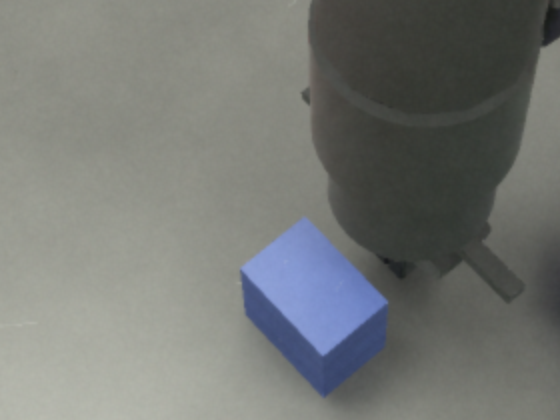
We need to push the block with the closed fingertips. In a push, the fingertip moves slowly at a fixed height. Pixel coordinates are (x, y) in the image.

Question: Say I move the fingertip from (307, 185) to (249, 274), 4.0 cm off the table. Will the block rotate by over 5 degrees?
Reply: Yes.
